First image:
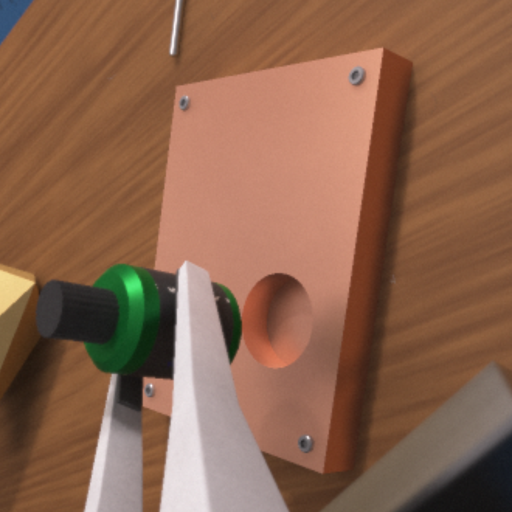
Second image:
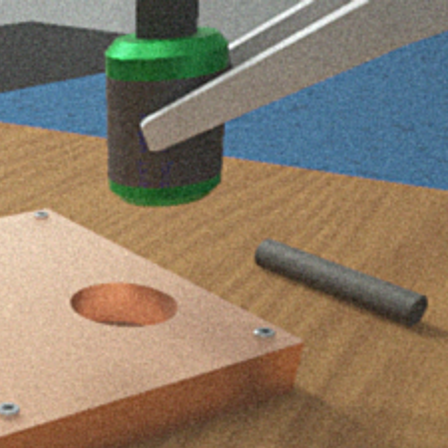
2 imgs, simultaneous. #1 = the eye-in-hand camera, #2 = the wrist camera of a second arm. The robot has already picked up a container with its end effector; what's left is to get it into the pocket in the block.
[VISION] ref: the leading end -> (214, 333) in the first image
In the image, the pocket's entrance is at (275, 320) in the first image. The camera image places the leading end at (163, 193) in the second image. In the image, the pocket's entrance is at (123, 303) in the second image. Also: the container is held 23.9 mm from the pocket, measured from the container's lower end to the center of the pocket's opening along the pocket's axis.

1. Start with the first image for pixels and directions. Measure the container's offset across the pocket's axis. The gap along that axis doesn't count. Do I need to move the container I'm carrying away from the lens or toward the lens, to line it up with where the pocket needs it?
I need to move it away from the lens.
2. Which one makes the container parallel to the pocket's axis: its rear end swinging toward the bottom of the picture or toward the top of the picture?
Down
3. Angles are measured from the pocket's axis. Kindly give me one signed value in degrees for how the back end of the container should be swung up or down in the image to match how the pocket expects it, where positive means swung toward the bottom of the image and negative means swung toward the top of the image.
+4°
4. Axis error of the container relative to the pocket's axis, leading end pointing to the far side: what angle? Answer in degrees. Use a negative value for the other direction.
-4
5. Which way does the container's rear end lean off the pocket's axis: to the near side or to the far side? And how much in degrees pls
Far side, 4 degrees
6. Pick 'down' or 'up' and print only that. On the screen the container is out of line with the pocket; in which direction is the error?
down
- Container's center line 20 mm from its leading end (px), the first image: (138, 321)
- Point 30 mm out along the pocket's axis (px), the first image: (181, 313)
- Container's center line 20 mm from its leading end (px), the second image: (165, 83)
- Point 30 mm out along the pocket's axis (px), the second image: (138, 160)
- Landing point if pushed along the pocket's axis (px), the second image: (150, 305)
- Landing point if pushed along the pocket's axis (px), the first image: (287, 337)
